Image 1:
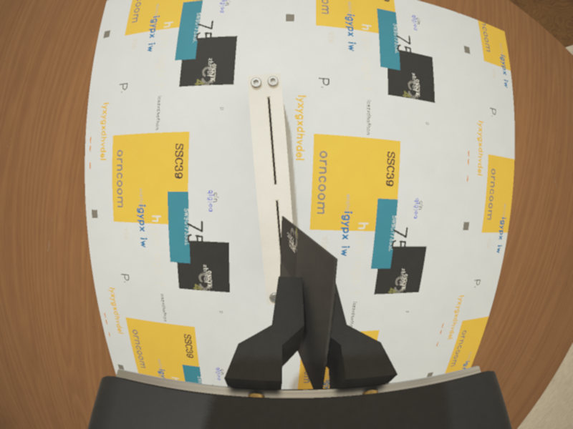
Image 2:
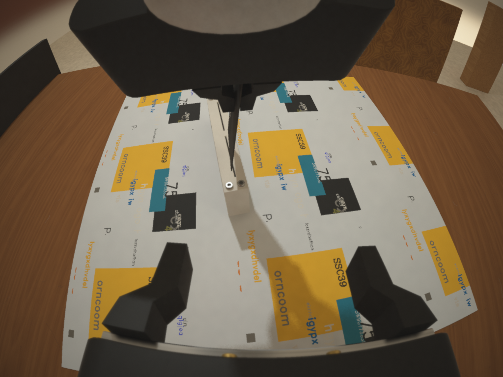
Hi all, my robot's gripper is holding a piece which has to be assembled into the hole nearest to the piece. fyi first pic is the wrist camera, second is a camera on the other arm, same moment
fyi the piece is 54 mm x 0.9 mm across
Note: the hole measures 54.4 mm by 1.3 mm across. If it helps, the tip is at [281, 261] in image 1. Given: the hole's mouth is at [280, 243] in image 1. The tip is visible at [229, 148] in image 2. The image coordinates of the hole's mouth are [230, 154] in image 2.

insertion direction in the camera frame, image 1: [-0.01, -0.15, 0.99]
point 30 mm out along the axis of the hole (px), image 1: [280, 258]
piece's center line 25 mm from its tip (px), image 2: [232, 126]

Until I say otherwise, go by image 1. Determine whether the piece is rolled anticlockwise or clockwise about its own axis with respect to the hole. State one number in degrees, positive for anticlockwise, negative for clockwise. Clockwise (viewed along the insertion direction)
-6

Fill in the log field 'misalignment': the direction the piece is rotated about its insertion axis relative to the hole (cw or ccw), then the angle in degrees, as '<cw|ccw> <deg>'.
cw 6
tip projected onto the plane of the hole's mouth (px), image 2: [230, 160]
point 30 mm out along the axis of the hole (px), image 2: [227, 130]
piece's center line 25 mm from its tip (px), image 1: [289, 276]

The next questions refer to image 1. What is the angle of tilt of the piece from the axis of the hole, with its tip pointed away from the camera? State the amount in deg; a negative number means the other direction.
1
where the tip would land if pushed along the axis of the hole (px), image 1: [280, 254]

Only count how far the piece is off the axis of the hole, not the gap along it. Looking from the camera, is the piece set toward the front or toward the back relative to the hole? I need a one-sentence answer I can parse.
It is set toward the back.

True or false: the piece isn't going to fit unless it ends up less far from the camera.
True

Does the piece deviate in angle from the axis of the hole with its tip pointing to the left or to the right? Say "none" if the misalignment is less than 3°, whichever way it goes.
left

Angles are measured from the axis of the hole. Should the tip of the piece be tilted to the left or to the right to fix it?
The tip should be tilted to the right.
